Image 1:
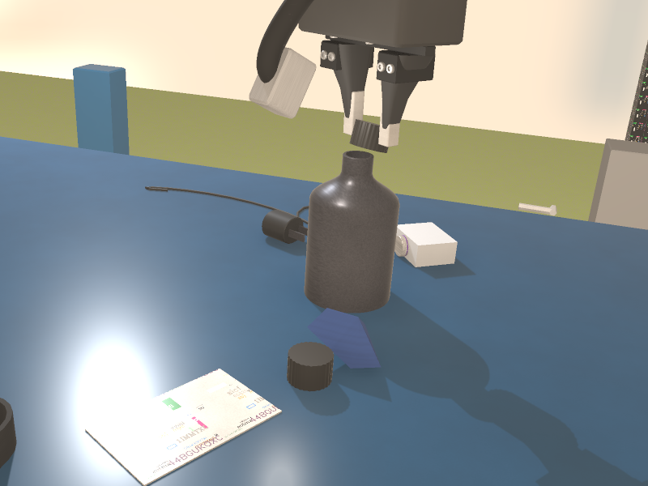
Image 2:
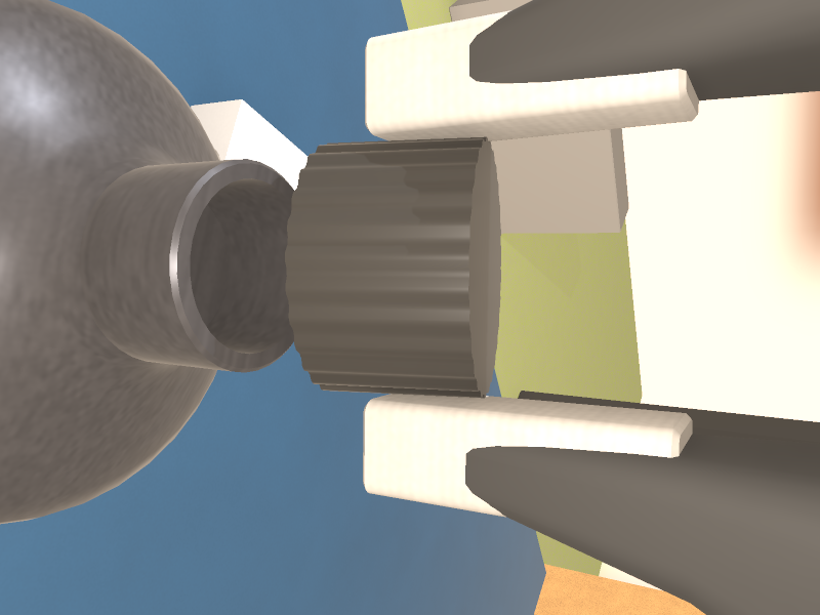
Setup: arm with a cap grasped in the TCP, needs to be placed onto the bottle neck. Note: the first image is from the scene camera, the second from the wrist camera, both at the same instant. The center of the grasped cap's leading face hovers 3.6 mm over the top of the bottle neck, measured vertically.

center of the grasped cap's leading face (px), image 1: (368, 148)
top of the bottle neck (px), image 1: (358, 154)
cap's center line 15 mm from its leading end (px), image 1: (373, 126)
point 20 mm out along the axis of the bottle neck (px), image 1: (360, 125)
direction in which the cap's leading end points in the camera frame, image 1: [-0.25, 0.95, 0.20]
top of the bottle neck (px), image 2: (255, 266)
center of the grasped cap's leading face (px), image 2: (335, 268)
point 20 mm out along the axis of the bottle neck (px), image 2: (434, 271)
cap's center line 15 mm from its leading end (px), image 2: (471, 269)
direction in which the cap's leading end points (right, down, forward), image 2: [-0.97, -0.02, 0.23]
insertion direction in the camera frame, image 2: [-0.88, -0.05, 0.47]
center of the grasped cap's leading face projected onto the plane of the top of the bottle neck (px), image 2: (308, 267)
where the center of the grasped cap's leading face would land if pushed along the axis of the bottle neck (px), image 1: (367, 153)
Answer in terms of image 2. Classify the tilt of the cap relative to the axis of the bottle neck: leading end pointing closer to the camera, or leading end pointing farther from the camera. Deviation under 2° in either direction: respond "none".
closer
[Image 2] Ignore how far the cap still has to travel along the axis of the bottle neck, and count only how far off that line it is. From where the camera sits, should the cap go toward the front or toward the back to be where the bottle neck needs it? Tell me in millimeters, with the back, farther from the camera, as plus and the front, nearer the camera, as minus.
-8.7 mm
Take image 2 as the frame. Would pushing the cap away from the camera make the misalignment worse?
Yes
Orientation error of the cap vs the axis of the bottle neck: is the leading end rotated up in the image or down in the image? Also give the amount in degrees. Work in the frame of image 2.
down, 1°
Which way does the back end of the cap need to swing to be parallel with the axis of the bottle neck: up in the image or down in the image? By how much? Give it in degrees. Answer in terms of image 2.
down, 1°
